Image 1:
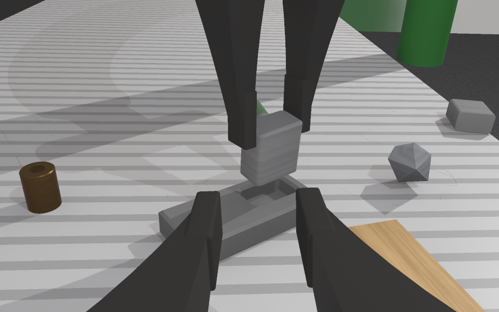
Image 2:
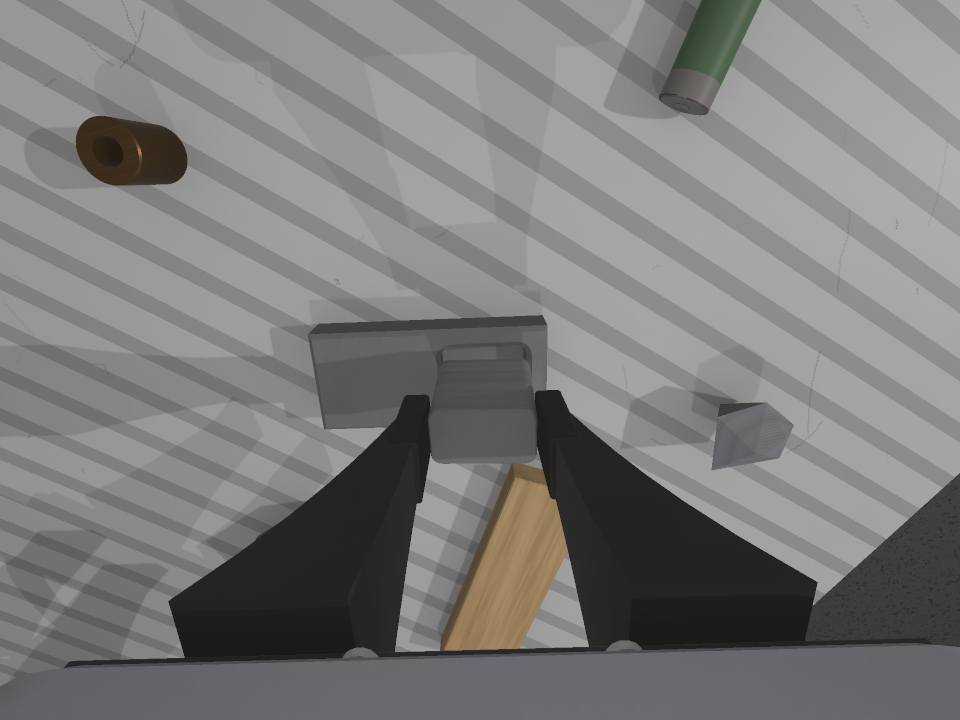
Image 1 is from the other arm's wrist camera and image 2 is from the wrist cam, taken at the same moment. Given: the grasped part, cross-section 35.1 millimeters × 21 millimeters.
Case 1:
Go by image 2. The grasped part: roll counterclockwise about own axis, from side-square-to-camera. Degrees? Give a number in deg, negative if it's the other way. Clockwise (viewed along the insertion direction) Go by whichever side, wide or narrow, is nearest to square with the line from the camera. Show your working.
Across its leading end, its midline runs from [442, 383] to [528, 382]
Square to the camera, that would run from [442, 380] to [528, 384]
So it's rolled about 4° counterclockwise
Answer: 4
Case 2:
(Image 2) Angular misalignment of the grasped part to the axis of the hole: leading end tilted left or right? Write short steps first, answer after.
Leading end at [485, 382]
30 mm back along its center line: [483, 425]
If it were straight, that would be at [487, 418]
The difference has a component of 4.2 px left
At about 2.97 px/mm, that's 4.2 / 2.97 = 1.4 mm
Its back end leans asin(1.4 / 30) = 3° that way, so its leading end points right
Answer: Right
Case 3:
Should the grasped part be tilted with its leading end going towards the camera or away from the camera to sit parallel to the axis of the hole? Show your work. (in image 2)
If it were straight, the grasped part would be seen about 24° from end-on
It's seen about 29° from end-on
Its back end leans 29 - 24 = 5° away from the camera, so its leading end points towards the camera
Answer: Away
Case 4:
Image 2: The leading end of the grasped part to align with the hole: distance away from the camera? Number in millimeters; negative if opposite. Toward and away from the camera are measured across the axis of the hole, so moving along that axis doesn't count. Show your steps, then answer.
Image 2: leading end at [485, 382], hole at [484, 372]
Image 1: leading end at [268, 171], hole at [268, 189]
Let g be the gap along the axis, d the offset away from image 2's camera, and s the offset to the right in image 2
s ≈ 0.1 mm
In image 2 it looks 4.2 mm out along the axis: 0.38 g + 0.92 d = 4.2
In image 1 it looks 12.1 mm out along the axis: 0.84 g - 0.4 d + 0.36 s = 12.1
Solving: g = 13.8 mm, d = -1.1 mm
Answer: 1.1
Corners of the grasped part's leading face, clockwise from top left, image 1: [239, 171], [278, 156], [297, 170], [257, 187]
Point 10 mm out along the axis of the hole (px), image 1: [269, 176]
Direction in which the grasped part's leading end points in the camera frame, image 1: [-0.05, 0.83, 0.55]
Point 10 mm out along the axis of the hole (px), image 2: [484, 381]
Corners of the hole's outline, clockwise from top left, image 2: [440, 349], [527, 346], [527, 394], [443, 397]
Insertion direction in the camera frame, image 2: [0.00, -0.35, 0.94]
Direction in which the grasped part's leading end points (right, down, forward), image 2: [0.04, -0.43, 0.90]
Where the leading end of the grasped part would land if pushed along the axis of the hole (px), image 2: [484, 369]
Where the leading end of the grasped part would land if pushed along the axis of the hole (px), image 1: [267, 188]
